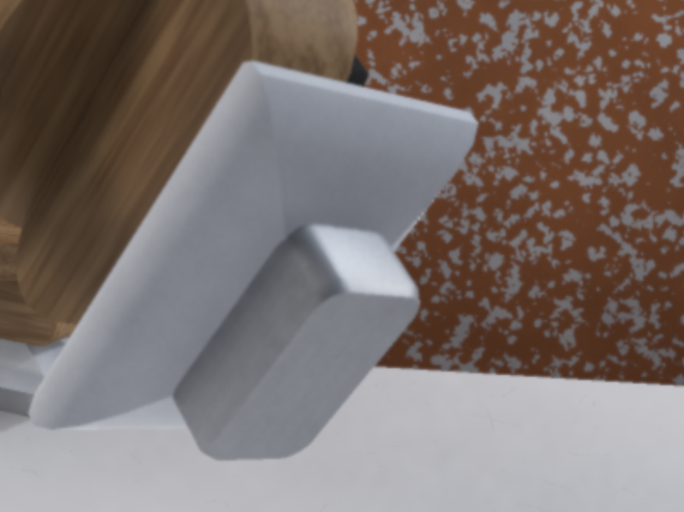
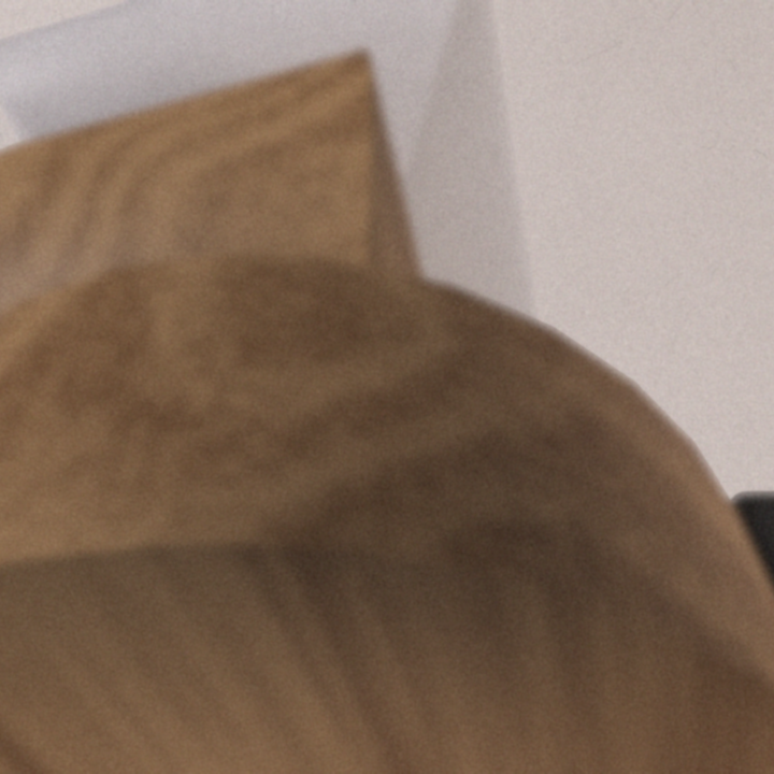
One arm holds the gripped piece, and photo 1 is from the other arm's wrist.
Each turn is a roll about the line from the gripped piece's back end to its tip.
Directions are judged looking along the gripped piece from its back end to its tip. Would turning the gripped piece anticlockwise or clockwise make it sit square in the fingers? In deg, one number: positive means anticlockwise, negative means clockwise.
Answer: -15

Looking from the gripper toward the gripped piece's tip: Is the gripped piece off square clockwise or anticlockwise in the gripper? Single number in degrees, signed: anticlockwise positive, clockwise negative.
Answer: 15
